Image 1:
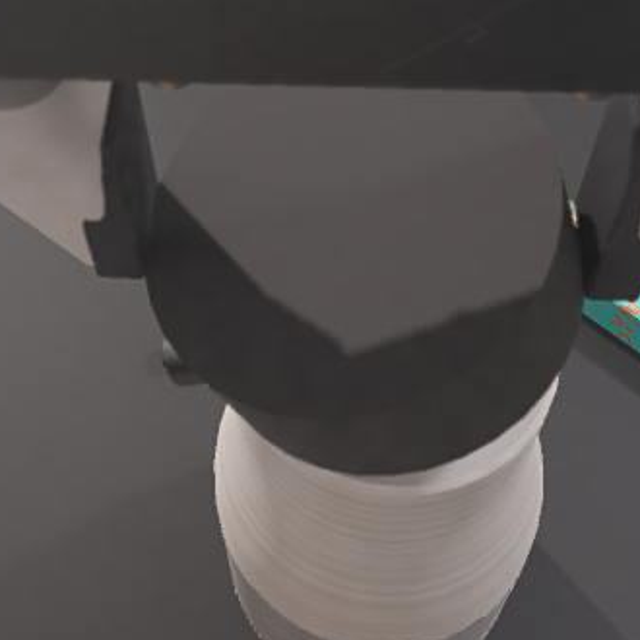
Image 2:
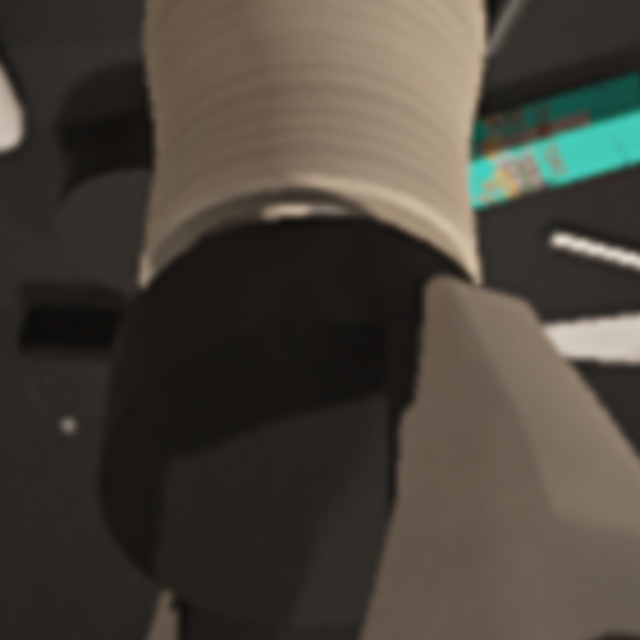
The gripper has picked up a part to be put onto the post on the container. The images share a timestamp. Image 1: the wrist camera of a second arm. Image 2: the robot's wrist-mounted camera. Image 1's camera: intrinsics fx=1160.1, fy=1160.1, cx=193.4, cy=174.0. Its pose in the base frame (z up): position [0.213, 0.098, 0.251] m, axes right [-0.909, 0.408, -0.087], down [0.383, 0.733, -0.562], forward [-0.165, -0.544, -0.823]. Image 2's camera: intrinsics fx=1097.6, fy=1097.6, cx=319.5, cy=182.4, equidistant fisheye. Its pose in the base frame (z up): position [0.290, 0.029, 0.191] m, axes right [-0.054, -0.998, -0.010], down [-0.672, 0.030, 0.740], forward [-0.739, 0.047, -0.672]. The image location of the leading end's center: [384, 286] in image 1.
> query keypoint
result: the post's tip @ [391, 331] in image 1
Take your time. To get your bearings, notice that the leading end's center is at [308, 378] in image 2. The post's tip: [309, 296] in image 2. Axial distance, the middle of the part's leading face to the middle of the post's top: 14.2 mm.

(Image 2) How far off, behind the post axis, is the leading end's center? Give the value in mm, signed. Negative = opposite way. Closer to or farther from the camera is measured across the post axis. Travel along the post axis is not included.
-2
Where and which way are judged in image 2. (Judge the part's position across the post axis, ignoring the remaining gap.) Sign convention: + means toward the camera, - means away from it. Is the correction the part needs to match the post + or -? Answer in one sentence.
The correction is -.
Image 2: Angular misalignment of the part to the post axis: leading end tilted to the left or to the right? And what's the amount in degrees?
4° left
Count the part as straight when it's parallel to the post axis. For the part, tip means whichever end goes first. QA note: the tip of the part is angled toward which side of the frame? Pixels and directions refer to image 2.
Left
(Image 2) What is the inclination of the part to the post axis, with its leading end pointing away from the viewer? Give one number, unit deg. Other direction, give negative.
+17
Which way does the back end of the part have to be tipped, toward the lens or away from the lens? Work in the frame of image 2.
Away from the lens
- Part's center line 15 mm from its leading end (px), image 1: [352, 233]
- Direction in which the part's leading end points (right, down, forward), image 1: [0.38, 0.50, 0.78]
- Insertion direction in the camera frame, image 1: [0.09, 0.56, 0.82]
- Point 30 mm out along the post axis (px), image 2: [305, 496]
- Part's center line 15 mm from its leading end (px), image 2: [316, 462]
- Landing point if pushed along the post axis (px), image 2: [309, 288]
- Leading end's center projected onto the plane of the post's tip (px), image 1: [379, 335]
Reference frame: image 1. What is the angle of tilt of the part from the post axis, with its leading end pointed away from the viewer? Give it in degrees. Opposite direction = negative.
+5
